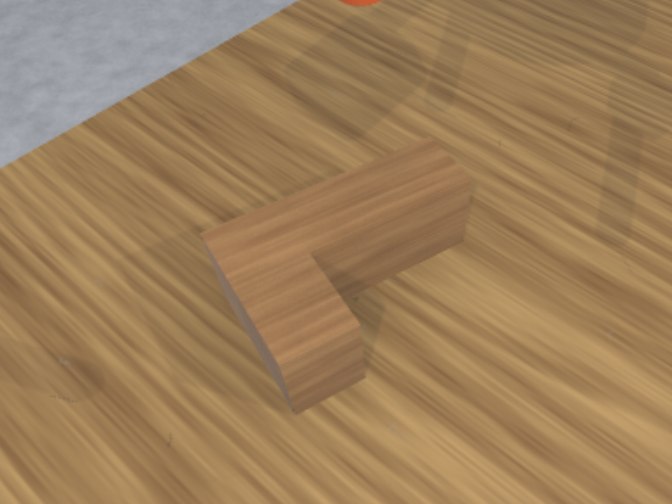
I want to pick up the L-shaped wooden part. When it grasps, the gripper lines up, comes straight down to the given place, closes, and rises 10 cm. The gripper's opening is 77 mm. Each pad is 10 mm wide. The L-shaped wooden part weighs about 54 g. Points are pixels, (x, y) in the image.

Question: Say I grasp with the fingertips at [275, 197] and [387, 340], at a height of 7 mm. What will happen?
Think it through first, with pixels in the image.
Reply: Way in: clear.
The fingers overlap it by 24 mm from their tips.
Width at the pads: 24 mm
Once gripped, the pads press on it head-on.
Weight: about 54 g
Center of mass: [333, 261], 6 mm horizontally from the middle of where it's gripped
The pads can hold that.
Answer: It's held firmly, and lifts cleanly.
